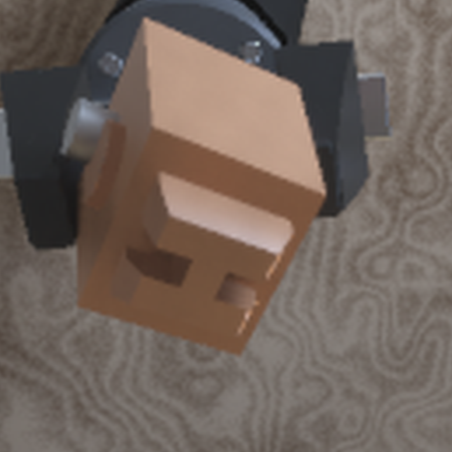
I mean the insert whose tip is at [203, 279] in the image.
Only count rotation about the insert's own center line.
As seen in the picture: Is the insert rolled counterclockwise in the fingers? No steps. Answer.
no
